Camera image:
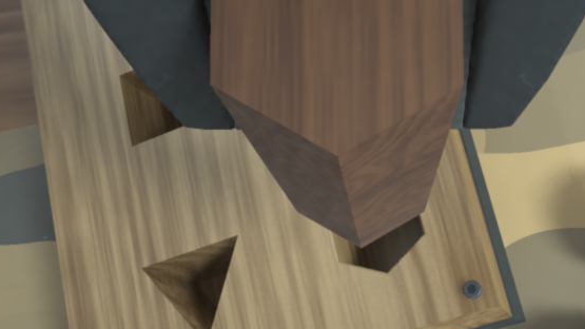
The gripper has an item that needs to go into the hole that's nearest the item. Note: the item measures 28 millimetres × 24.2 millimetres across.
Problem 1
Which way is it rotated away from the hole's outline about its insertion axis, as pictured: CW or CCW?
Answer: CW

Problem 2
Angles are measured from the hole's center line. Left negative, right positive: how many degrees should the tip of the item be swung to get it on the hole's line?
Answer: 17°

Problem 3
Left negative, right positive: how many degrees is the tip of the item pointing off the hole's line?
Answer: -17°

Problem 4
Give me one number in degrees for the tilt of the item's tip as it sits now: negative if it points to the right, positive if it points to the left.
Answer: +17°

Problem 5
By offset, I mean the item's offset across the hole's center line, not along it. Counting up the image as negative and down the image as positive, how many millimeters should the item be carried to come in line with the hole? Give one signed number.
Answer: -5.3 mm

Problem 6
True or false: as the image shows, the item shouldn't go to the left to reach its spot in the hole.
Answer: False

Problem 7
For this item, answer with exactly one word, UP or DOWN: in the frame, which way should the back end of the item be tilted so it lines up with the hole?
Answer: UP

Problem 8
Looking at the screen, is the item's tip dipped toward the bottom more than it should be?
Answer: No

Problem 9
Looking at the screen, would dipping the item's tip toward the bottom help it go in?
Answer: Yes
